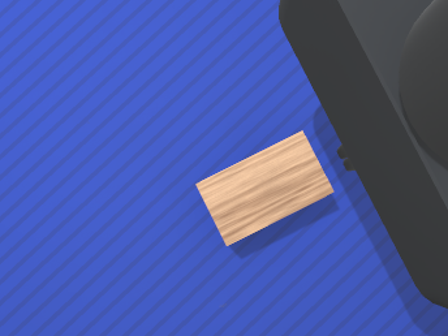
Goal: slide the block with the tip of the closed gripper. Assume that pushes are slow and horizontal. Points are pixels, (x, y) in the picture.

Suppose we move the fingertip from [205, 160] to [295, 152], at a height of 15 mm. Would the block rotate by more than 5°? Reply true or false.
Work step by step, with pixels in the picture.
In the picture, it goes mostly right.
The center of mass is at [262, 190].
The push's line passes above the center of mass.
Pushing right, above the center of mass, turns it clockwise.
Answer: true
